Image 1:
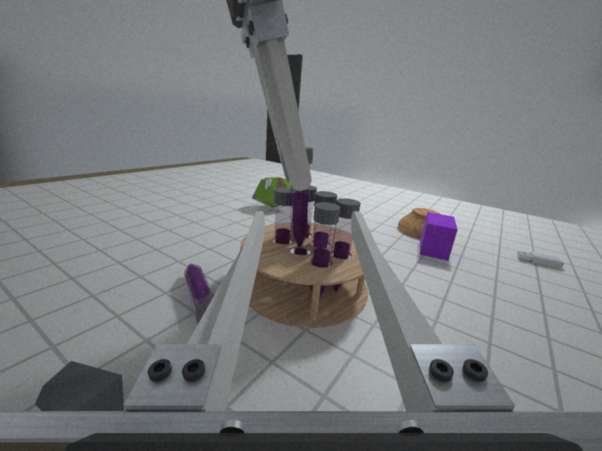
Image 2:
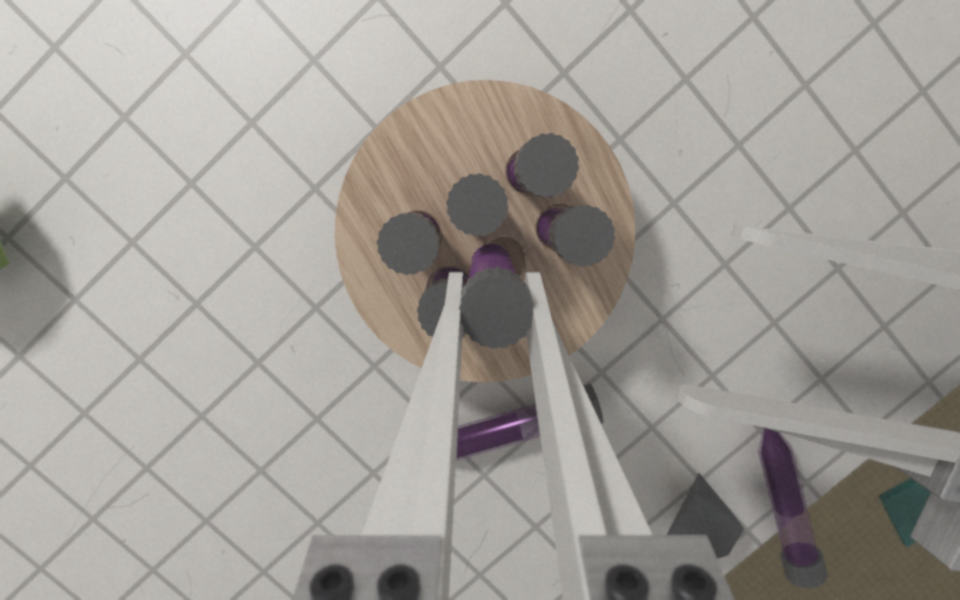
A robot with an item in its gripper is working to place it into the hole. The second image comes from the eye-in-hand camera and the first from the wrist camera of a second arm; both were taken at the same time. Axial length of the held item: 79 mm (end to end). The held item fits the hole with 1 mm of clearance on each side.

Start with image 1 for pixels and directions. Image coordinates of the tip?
[299, 247]
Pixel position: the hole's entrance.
[300, 250]
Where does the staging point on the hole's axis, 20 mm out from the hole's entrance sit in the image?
[302, 227]
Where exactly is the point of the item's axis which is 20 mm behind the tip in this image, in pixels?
[299, 224]
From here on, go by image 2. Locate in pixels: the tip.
[490, 258]
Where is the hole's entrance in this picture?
[504, 259]
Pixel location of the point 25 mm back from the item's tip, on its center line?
[492, 270]
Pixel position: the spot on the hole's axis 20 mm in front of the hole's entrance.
[508, 265]
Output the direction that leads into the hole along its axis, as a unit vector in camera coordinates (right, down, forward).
[-0.03, -0.17, 0.98]
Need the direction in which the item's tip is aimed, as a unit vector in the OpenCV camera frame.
[0.00, -0.23, 0.97]
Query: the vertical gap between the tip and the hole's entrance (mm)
0.3
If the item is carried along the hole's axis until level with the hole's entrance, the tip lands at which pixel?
[490, 258]
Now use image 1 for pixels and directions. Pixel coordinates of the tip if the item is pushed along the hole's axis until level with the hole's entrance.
[299, 247]
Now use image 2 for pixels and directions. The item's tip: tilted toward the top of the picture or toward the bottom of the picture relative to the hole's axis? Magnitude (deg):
3.5° up
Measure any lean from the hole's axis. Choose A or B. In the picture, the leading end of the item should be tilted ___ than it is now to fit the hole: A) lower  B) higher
A
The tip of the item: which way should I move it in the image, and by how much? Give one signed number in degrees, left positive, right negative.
2.0°
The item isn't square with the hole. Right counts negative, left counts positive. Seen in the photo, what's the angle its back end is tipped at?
2.0°
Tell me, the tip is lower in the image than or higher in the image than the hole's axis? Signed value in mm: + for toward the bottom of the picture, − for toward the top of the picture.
-0.4
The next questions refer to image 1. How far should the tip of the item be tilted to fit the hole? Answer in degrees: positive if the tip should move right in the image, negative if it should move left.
-3.9°
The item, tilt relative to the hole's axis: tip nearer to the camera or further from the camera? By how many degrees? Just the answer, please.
1.0° nearer
